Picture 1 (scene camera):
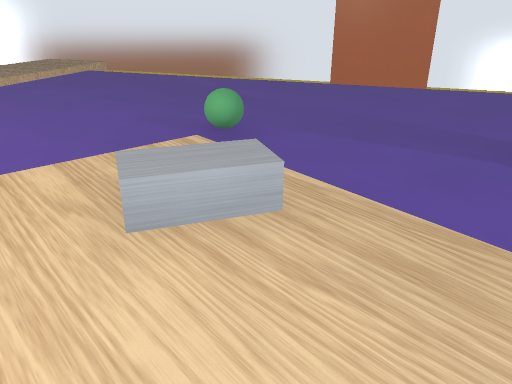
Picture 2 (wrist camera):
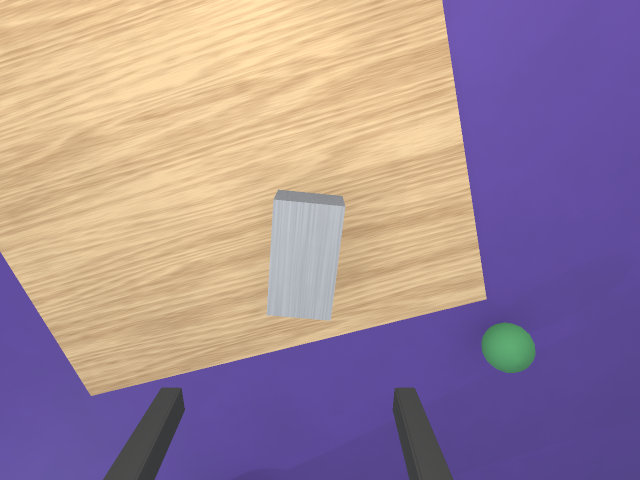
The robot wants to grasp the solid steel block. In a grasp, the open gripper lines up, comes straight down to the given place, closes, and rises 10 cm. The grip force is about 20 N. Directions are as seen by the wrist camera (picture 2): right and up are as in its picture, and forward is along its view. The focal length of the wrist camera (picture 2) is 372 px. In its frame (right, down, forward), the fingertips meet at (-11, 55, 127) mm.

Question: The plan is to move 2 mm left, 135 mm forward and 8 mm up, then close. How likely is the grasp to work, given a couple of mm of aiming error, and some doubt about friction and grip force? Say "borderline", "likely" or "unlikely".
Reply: borderline

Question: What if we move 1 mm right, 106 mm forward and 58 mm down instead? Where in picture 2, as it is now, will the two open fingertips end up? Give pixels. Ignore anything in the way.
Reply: (247, 419) and (362, 419)

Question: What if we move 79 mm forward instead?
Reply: (235, 338) and (365, 338)

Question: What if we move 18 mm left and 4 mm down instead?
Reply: (130, 411) and (340, 411)

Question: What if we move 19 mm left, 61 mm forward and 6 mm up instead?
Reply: (189, 335) and (331, 335)

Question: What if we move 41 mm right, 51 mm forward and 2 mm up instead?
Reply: (307, 349) and (457, 349)

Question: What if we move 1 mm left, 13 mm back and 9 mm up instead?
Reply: (165, 387) and (398, 387)

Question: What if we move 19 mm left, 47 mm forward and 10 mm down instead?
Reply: (180, 377) and (334, 377)

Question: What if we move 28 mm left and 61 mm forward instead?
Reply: (173, 347) and (315, 347)
